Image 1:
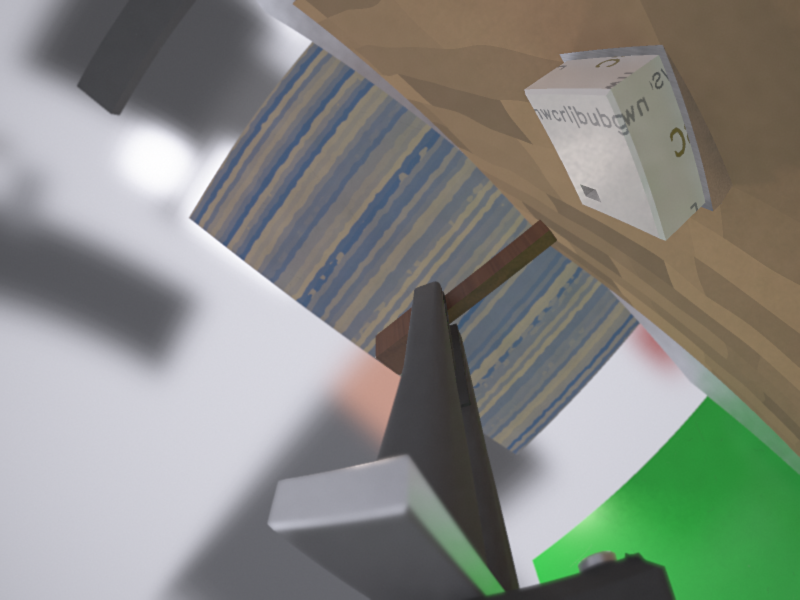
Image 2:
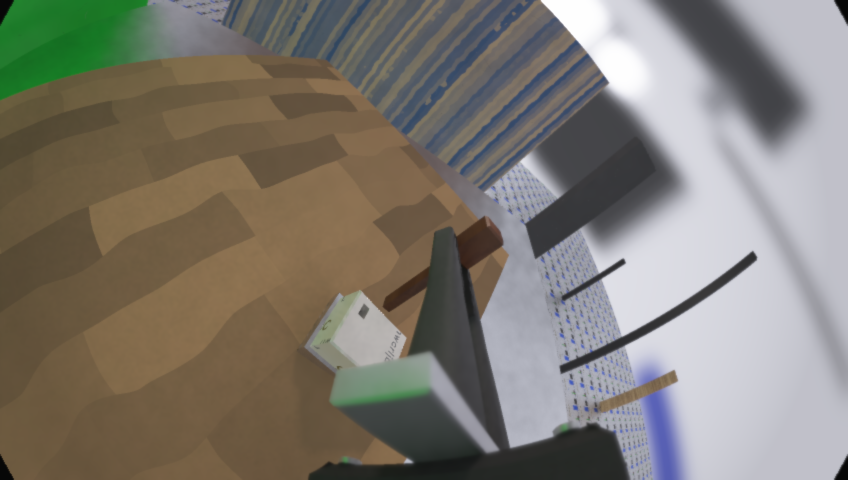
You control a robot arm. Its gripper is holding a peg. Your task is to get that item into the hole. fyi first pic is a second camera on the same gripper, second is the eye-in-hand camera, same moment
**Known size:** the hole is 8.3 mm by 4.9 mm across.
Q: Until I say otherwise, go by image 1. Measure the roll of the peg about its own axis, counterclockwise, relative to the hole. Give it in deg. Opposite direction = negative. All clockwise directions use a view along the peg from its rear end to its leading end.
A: 1
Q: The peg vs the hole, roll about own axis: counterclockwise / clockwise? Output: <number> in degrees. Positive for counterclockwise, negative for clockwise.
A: 1
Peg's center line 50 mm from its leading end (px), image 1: (423, 327)
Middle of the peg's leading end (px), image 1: (548, 229)
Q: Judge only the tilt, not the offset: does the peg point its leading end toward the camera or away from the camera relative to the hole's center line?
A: Toward
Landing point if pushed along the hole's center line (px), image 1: (592, 193)
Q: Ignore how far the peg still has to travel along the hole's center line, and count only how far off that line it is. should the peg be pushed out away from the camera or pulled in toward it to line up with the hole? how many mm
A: pushed out away from the camera, 0.9 mm
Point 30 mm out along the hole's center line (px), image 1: (519, 250)
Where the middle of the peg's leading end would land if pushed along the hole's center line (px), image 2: (363, 312)
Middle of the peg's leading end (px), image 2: (386, 304)
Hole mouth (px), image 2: (363, 311)
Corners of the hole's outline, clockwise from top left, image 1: (579, 184), (596, 189), (601, 202), (585, 196)
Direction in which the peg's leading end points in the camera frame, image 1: [0.73, -0.60, -0.33]
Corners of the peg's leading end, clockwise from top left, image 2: (385, 297), (391, 302), (388, 312), (382, 307)
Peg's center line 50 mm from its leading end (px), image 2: (464, 251)
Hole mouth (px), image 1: (590, 193)
